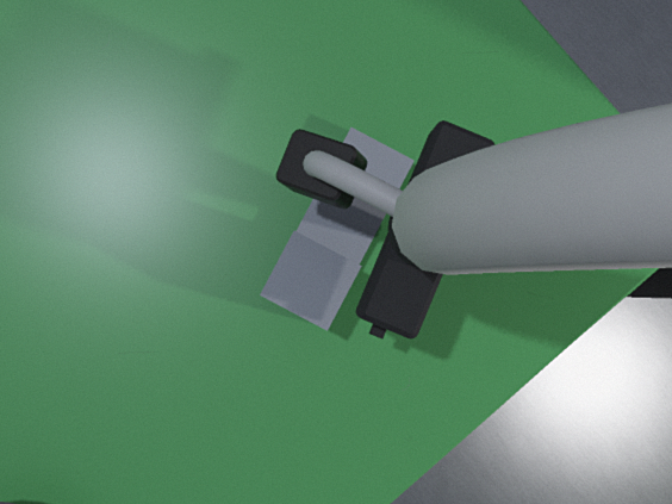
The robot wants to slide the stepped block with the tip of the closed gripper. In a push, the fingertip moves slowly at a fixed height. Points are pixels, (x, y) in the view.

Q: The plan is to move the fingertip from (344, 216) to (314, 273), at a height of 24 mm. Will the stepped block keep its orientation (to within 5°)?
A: Yes.

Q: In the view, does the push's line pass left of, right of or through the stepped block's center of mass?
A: Through it

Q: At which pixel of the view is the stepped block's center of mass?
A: (324, 253)

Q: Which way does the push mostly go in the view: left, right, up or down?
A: down
